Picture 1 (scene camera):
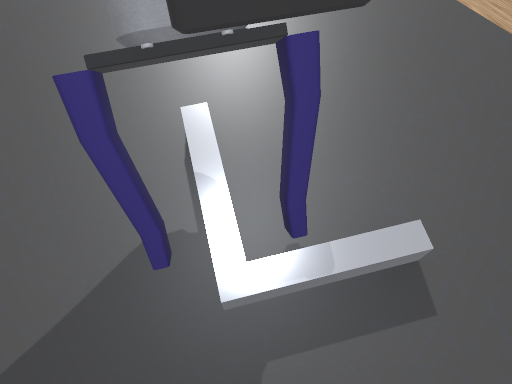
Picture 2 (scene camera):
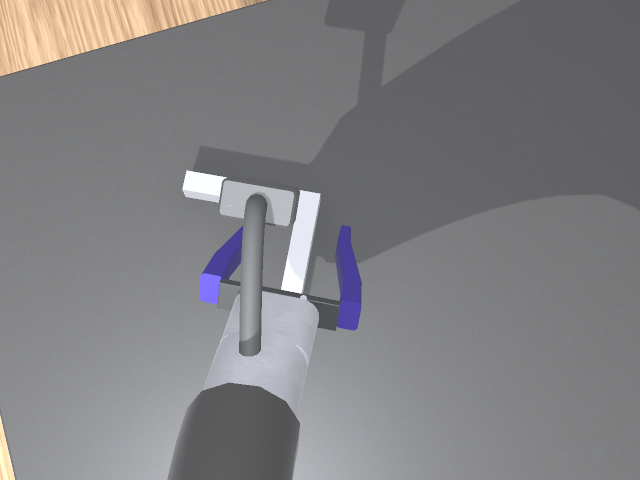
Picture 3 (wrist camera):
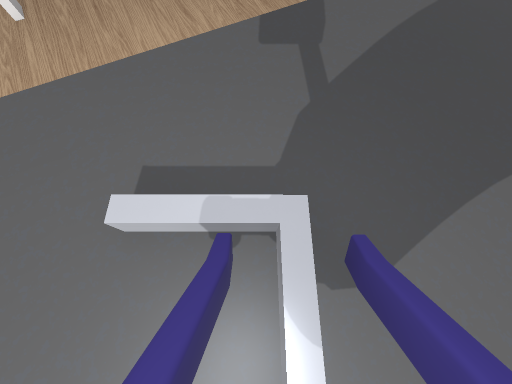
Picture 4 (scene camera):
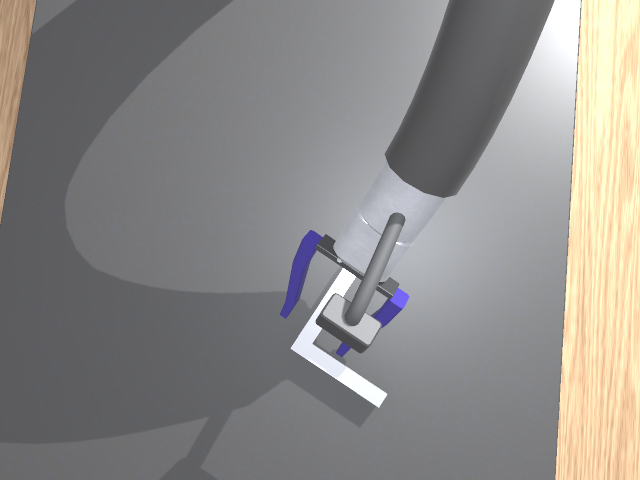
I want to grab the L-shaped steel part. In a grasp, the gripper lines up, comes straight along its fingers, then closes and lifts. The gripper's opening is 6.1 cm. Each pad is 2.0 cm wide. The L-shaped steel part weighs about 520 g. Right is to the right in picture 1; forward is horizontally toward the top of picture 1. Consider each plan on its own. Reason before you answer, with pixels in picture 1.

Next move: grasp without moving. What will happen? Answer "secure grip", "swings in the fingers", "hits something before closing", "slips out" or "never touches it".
Open fingertips: [170, 258] and [288, 232]
Their height above the table: 1.4 cm
Way in: clear.
The fingers overlap it by 2.2 cm from their tips.
Width at the pads: 1.5 cm
Once gripped, the pads press on it head-on.
Weight: about 520 g
Center of mass: [266, 224]
The pads can hold that.
Answer: secure grip

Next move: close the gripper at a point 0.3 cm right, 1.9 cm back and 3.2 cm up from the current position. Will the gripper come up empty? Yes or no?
Open fingertips: [159, 281] and [303, 248]
Their height above the table: 4.6 cm
Way in: clear.
Between the pads: nothing. They close 2.3 cm to the side of it.
Answer: Yes

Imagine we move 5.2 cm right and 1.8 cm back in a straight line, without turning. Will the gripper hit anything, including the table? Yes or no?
Path of the gripper's tip: [230, 245] to [335, 281]
Height above the table: 1.4 cm to 1.4 cm
After 1.2 cm, a finger hits the L-shaped steel part at [330, 241].
Answer: Yes

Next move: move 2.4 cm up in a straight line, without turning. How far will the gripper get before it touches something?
Path of the gripper's tip: [230, 245] to [227, 228]
Height above the table: 1.4 cm to 3.8 cm
Nothing is in the way.
Answer: All the way

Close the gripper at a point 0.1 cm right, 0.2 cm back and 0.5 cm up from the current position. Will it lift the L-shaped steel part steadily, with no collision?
Open fingertips: [170, 260] and [290, 232]
Their height above the table: 1.9 cm
Way in: clear.
The fingers overlap it by 1.4 cm from their tips.
Width at the pads: 1.5 cm
Once gripped, the pads press on it head-on.
Weight: about 520 g
Center of mass: [266, 224]
The pads can hold that.
Answer: Yes.

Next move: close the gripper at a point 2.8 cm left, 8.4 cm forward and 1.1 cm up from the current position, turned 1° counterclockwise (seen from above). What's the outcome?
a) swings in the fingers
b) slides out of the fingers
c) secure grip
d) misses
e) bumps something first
Open fingertips: [133, 110] and [237, 90]
Their height above the table: 2.5 cm
Way in: clear.
Between the pads: nothing. They close 0.3 cm short of it.
Answer: d
